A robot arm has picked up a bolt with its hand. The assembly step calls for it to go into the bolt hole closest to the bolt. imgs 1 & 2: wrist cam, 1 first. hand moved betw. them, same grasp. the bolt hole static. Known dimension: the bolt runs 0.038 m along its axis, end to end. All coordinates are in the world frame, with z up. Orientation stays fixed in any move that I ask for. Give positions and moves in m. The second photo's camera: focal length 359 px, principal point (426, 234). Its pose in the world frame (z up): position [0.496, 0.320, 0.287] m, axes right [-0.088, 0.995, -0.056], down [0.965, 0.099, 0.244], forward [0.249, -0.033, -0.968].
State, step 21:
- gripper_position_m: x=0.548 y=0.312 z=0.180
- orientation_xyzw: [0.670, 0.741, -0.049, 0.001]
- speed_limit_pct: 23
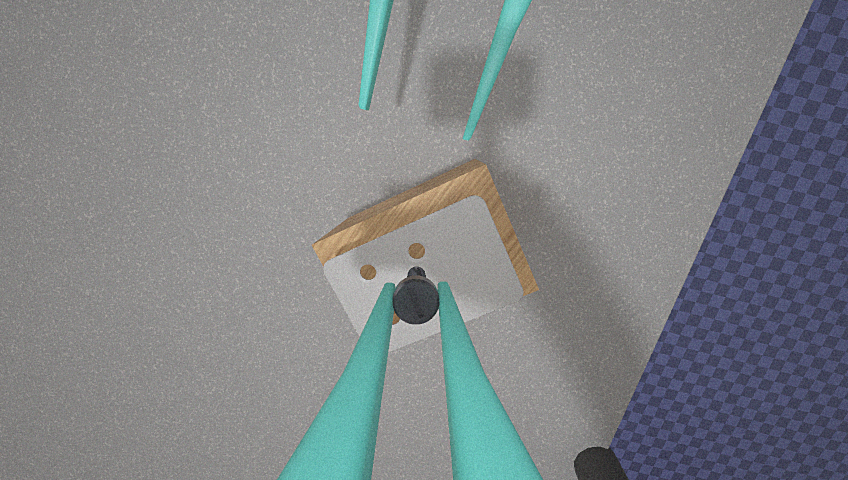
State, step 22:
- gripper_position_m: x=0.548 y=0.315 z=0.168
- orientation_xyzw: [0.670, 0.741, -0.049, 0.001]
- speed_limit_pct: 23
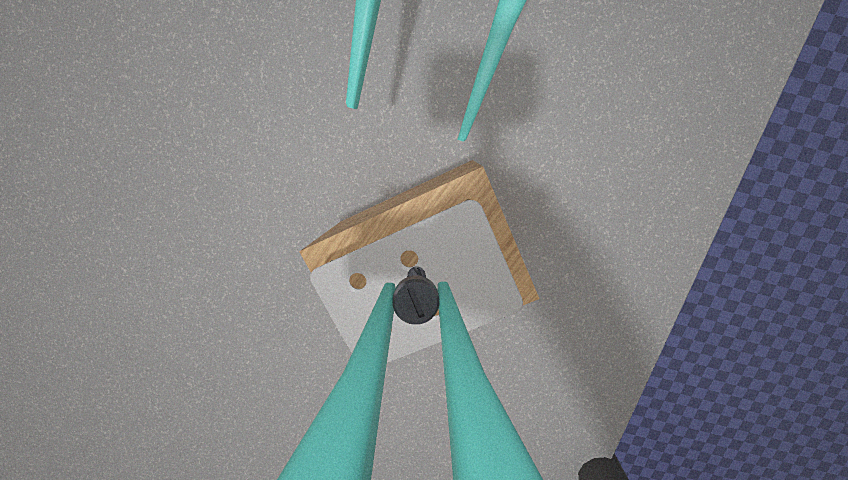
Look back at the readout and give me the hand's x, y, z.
x=0.548 y=0.315 z=0.168

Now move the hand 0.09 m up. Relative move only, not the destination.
x=0.000 y=0.000 z=0.090

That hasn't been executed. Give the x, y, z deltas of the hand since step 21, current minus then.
x=0.000 y=0.003 z=-0.012
